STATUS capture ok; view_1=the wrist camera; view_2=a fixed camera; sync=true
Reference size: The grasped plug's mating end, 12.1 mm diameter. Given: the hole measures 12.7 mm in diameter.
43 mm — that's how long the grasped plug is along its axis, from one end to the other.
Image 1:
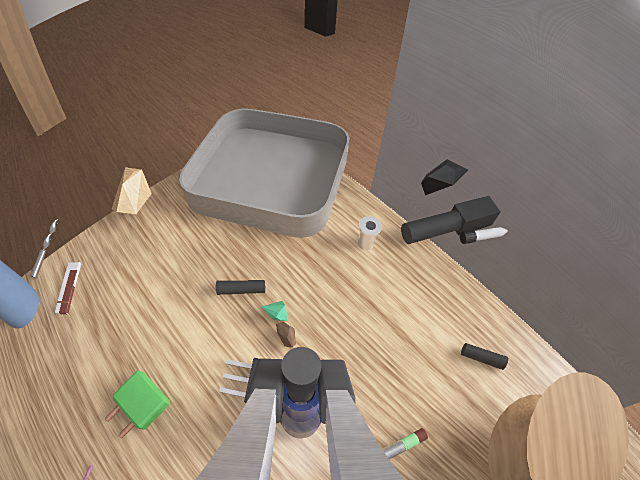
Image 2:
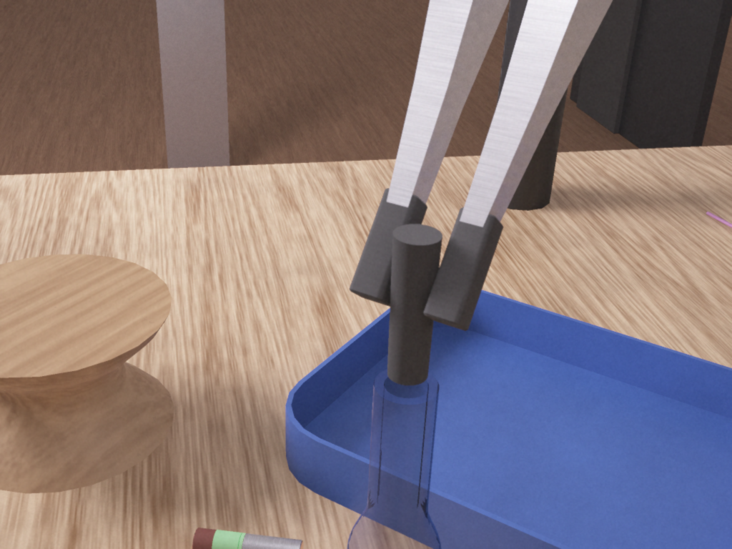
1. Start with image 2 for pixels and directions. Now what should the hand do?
It's lined up and straight, so push it straight in.

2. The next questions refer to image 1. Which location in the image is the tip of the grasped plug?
(300, 389)

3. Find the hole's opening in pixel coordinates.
(300, 390)

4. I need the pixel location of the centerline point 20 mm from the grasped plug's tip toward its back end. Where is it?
(301, 380)

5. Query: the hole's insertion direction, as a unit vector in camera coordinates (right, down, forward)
[-0.04, 0.56, 0.83]

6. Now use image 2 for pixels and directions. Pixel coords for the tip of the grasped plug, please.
(407, 373)

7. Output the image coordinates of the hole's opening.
(406, 384)

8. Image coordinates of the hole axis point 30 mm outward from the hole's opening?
(413, 292)

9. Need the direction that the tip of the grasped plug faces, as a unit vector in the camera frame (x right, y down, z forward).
[-0.04, 0.88, 0.47]

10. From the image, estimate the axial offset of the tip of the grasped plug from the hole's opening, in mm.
4 mm

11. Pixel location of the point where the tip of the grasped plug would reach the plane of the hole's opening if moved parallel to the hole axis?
(406, 384)

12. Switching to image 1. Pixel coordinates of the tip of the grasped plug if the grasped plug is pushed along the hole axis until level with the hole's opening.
(300, 391)
